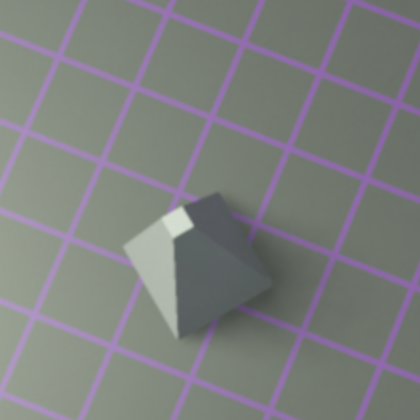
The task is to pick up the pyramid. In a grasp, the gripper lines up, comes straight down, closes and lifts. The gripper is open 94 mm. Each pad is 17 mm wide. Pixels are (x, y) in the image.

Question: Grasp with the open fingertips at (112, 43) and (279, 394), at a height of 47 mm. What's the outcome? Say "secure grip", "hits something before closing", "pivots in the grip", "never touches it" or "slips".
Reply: never touches it
